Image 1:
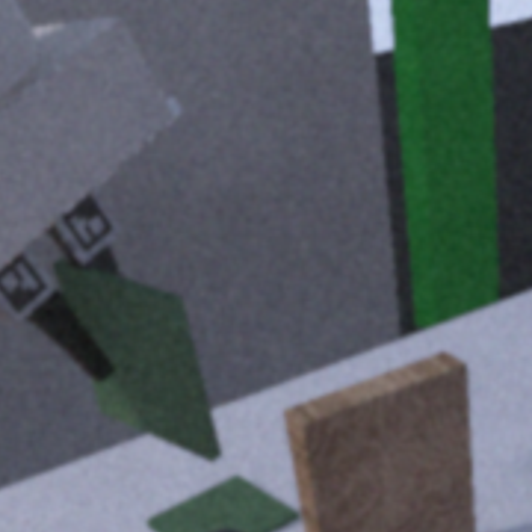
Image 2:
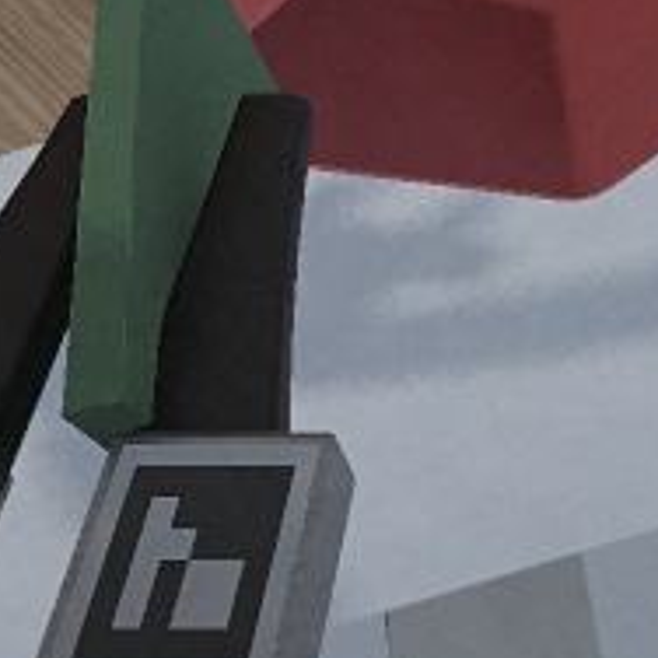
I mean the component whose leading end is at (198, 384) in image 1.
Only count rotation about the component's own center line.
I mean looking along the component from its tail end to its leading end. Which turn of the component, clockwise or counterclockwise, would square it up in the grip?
Clockwise
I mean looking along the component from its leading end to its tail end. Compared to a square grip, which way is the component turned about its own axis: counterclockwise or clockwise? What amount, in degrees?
Clockwise, 15°
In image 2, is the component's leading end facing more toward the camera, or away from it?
Away
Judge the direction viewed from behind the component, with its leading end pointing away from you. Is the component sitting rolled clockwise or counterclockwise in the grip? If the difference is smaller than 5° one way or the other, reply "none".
Counterclockwise
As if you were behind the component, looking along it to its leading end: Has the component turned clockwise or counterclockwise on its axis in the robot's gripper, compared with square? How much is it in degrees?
Counterclockwise, 15°
